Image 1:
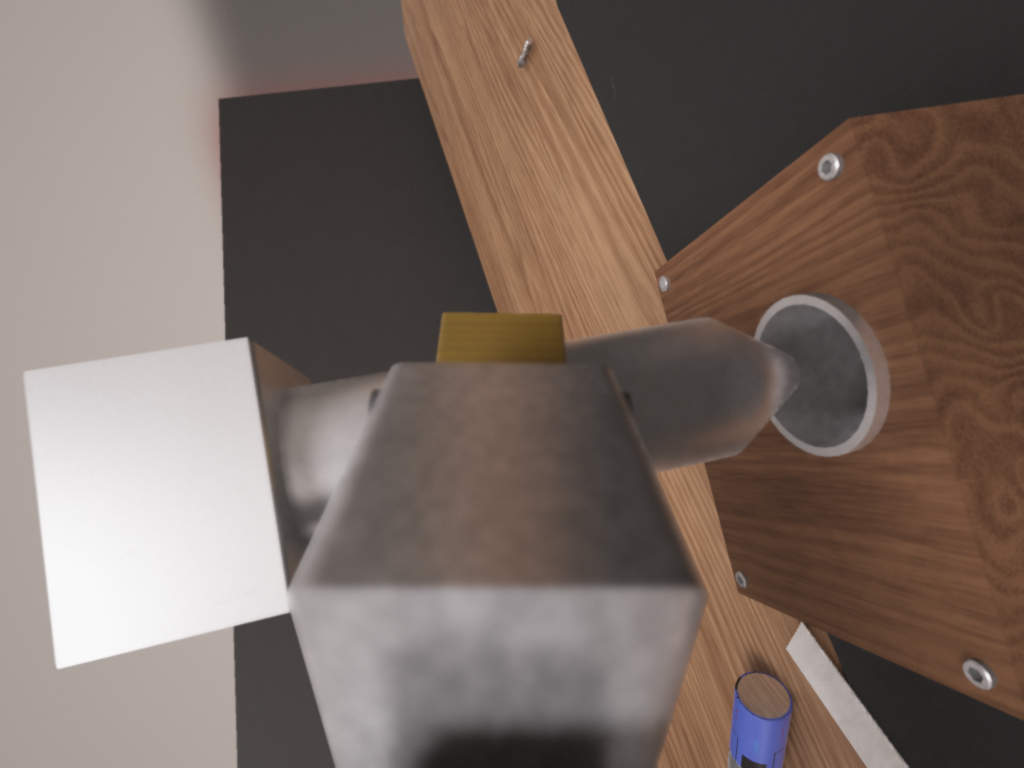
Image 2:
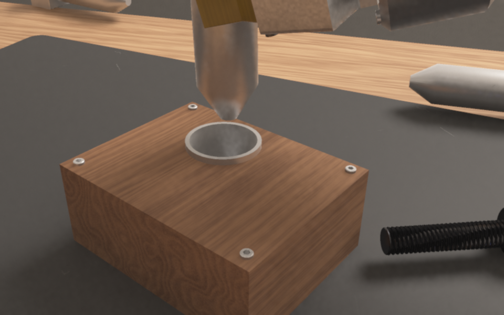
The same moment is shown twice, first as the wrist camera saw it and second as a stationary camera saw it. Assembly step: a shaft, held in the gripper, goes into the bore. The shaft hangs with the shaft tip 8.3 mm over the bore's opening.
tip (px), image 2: [228, 116]
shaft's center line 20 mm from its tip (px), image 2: [226, 73]
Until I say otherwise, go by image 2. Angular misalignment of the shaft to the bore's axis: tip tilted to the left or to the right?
right
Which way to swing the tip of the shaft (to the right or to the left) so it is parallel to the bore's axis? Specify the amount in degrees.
2° left
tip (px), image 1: [785, 372]
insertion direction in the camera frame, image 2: [-0.02, 0.86, 0.52]
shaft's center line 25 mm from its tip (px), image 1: [664, 396]
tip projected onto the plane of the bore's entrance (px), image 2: [228, 133]
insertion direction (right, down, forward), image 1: [0.96, -0.21, 0.19]
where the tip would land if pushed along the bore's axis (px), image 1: [823, 363]
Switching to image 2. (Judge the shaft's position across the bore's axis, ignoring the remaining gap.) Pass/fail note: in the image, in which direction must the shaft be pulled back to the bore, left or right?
Left
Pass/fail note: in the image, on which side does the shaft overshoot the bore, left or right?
Right
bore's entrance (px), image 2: [223, 139]
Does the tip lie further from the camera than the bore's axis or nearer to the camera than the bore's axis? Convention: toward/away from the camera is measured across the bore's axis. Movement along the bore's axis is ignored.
further
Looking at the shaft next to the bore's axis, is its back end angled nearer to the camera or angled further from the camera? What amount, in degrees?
1° further
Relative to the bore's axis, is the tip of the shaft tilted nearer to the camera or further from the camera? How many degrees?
1° nearer
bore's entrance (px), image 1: [805, 376]
